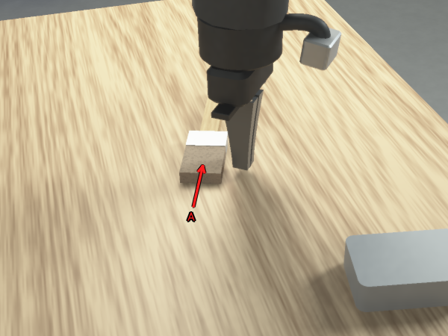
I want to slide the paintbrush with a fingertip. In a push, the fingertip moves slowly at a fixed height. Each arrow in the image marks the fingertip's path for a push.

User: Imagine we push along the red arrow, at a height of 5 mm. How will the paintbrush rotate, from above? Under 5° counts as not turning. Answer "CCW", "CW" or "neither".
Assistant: neither
